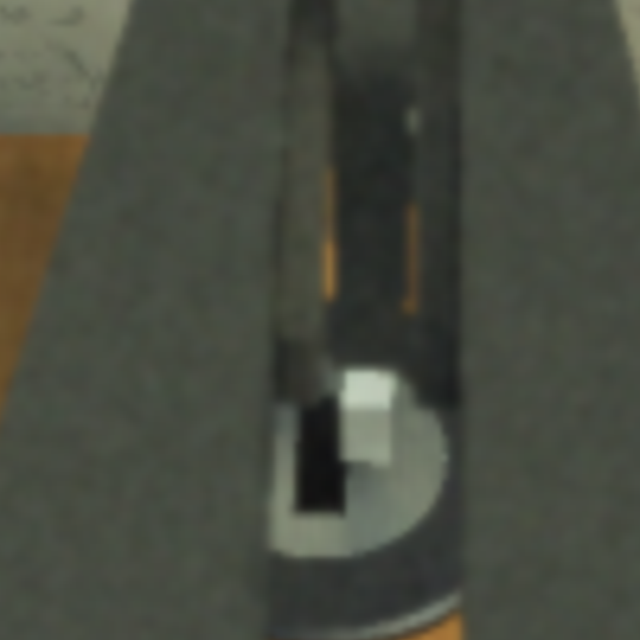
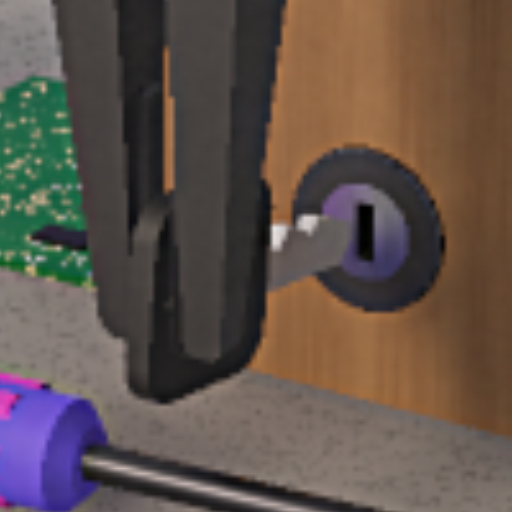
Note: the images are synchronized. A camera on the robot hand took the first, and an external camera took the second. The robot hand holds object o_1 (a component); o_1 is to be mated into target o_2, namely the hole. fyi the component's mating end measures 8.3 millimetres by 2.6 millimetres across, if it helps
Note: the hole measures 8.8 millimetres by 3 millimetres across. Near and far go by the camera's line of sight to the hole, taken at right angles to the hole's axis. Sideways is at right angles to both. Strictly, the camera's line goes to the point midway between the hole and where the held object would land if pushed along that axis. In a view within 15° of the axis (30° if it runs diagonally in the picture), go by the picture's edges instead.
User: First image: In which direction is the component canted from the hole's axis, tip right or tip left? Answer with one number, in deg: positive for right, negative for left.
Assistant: -1.1

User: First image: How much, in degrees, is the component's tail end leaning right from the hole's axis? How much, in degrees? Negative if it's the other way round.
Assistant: 1.1

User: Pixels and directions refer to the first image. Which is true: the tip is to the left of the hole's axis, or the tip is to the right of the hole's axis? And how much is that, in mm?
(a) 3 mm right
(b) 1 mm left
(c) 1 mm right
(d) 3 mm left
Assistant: a

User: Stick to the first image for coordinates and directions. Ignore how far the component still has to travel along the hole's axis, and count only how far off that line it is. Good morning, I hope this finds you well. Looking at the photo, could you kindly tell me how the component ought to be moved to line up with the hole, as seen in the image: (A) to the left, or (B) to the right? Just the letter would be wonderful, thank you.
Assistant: A

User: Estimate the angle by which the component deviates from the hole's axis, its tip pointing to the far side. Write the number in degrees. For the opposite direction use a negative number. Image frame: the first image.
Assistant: 6.9

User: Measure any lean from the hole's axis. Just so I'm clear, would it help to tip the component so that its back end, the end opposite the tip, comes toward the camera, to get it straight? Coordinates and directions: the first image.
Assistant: No

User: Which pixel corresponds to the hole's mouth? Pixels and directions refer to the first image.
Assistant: (321, 453)

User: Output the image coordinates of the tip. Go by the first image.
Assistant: (367, 442)

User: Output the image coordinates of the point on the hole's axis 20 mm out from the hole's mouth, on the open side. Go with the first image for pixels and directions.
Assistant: (315, 197)

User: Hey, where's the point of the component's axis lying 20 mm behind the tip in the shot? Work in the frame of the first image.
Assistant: (371, 219)

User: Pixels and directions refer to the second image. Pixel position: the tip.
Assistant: (343, 229)

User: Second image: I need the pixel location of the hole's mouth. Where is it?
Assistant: (364, 231)

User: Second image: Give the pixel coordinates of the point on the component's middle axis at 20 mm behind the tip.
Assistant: (266, 259)

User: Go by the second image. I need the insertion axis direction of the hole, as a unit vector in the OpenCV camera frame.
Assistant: [0.50, -0.21, 0.84]

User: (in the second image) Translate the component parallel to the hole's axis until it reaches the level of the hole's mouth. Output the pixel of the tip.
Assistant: (348, 226)

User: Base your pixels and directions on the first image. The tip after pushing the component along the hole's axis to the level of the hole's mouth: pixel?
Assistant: (367, 458)
